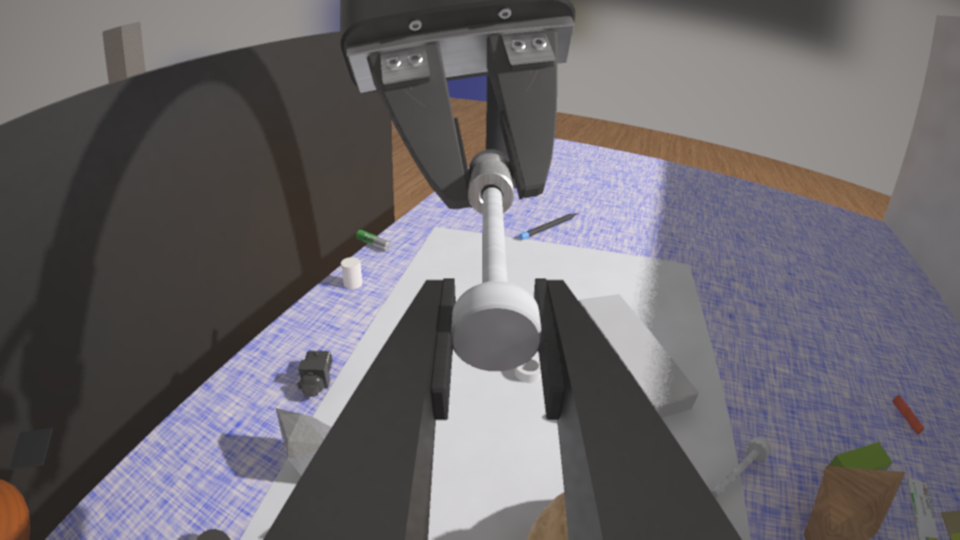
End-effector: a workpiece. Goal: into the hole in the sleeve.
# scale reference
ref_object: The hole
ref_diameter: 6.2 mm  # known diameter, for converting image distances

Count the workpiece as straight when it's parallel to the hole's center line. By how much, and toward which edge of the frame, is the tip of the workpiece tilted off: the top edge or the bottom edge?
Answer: 12° toward the top edge

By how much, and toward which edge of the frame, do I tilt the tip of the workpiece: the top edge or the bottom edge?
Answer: 12° toward the bottom edge

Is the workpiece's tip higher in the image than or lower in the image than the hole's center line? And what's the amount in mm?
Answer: 0.1 mm higher

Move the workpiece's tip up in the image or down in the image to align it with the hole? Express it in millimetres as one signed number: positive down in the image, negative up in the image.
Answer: 0.1

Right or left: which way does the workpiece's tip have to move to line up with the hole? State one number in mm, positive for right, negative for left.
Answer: -0.2

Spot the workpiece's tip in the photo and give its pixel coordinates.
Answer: (492, 196)

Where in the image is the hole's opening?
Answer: (491, 195)

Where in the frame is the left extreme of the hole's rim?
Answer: (480, 195)

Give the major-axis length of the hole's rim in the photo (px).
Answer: 22

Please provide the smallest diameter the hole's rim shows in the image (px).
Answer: 21

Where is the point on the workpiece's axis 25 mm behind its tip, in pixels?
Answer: (493, 241)

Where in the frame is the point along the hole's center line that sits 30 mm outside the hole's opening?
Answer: (491, 224)

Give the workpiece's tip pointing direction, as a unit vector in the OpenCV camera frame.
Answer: [0.00, -0.57, 0.82]

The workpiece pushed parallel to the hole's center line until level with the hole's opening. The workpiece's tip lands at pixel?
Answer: (491, 194)

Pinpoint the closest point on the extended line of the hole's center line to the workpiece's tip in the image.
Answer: (491, 196)
